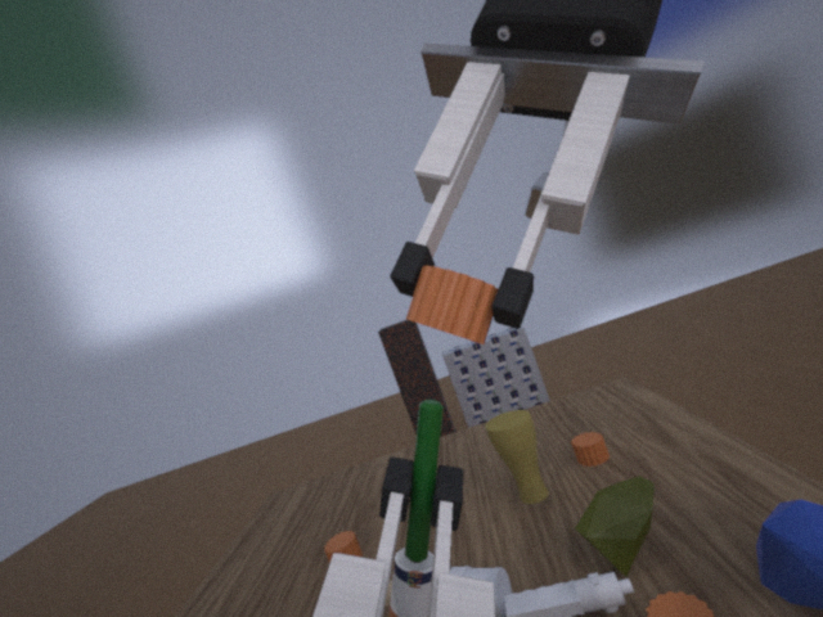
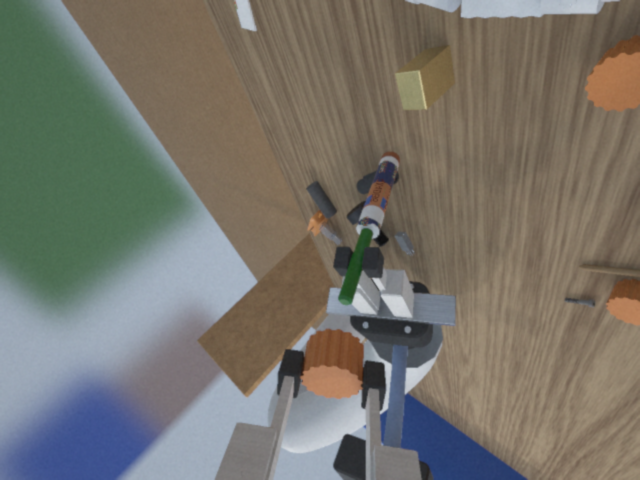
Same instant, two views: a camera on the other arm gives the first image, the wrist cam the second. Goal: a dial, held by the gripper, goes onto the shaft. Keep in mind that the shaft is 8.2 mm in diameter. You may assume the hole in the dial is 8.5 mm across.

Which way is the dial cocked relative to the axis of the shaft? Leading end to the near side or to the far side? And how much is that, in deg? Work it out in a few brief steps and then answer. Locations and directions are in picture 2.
Leading end at (335, 346)
10 mm back along its center line: (333, 365)
If it were straight, that would be at (329, 365)
The difference has a component of 1.4 px to the near side
At about 0.85 px/mm, that's 1.4 / 0.85 = 1.6 mm
Its back end leans asin(1.6 / 10) = 9° that way, so its leading end points to the far side
Answer: far side, 9°
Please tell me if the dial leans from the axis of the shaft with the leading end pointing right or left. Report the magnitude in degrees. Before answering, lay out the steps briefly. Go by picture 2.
Leading end at (335, 346)
10 mm back along its center line: (333, 365)
If it were straight, that would be at (329, 365)
The difference has a component of 3.5 px right
At about 2.2 px/mm, that's 3.5 / 2.2 = 1.6 mm
Its back end leans asin(1.6 / 10) = 9° that way, so its leading end points left
Answer: left, 9°
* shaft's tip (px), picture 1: (431, 401)
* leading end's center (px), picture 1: (444, 331)
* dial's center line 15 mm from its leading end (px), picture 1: (458, 289)
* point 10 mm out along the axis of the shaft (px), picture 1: (434, 373)
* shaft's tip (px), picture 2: (344, 302)
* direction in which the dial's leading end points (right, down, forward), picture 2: [0.13, -0.62, 0.78]
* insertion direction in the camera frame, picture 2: [0.31, -0.70, 0.65]
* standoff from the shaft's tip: 24.6 mm
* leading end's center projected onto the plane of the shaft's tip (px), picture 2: (348, 304)
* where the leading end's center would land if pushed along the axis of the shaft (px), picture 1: (437, 403)
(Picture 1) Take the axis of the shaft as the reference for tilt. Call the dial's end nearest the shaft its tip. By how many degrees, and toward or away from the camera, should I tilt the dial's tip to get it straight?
5 degrees, away from the camera.
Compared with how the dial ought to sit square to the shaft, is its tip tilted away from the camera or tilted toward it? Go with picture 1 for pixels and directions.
Toward it
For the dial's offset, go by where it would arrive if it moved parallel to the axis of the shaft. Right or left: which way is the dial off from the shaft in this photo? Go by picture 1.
It's off to the right.
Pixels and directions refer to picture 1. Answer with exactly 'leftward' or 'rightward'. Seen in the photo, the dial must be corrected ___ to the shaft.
leftward
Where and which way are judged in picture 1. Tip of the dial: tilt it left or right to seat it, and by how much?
Right by 12°
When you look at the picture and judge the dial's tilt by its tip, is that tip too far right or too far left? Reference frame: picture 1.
The tip is too far left.
